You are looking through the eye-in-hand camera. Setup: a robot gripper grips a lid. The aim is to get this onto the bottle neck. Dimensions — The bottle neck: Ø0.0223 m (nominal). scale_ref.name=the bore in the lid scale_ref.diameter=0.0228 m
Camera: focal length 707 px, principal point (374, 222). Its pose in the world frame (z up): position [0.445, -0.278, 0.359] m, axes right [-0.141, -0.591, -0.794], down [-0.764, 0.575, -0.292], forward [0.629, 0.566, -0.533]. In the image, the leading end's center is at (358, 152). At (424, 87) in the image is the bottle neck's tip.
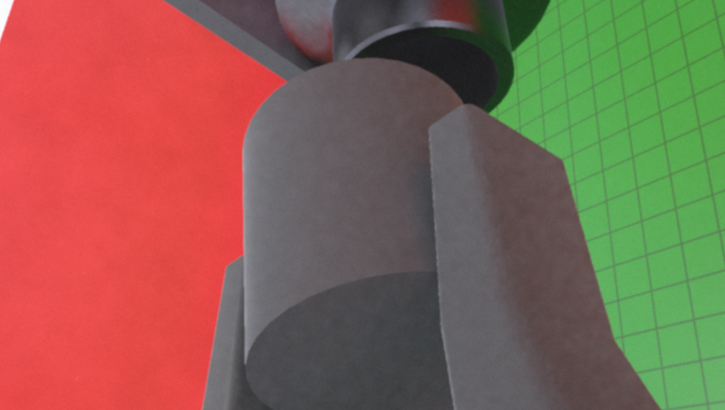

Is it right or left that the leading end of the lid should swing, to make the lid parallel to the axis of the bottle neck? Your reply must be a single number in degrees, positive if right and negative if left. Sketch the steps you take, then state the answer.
Leading end at (358, 152)
20 mm back along its center line: (382, 290)
If it were straight, that would be at (367, 313)
The difference has a component of 18.3 px right
At about 9.92 px/mm, that's 18.3 / 9.92 = 1.8 mm
Its rear end leans asin(1.8 / 20) = 5° that way, so its leading end points left
Final answer: 5

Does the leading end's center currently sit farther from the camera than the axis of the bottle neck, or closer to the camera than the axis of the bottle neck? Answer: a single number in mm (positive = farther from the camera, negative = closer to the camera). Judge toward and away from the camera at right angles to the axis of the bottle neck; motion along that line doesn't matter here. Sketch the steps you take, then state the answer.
Leading end at (358, 152), bottle neck at (424, 87)
Gap along the axis ≈ 9.4 mm
Pushed straight on, it lands at (355, 88)
Its miss has a component of 5.8 px closer to the camera
Scale that way ≈ 5.13 px/mm
Offset = 5.8 / 5.13 = 1.1 mm
Final answer: -1.1

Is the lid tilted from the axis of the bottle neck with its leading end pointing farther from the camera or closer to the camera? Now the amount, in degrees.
Farther, 13°

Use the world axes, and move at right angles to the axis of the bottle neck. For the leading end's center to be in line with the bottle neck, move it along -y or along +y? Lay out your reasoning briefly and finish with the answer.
Move right ≈ 8.5 mm, along [-0.10, -0.66, -0.75]
Move farther from the camera ≈ 1.1 mm, along [0.19, 0.72, -0.66]
y: 8.5 × -0.66 + 1.1 × 0.72 = -4.8 mm
Final answer: -y

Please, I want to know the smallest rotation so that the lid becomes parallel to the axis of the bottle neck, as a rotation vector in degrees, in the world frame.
[0, -5, -13]

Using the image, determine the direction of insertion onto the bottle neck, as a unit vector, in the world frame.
[0.98, -0.21, 0.05]

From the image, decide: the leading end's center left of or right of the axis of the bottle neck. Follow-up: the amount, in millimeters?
Left, 8.5 mm
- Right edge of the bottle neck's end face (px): (510, 80)
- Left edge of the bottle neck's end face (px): (338, 95)
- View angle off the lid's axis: 43°
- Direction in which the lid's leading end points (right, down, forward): [-0.13, -0.75, 0.65]
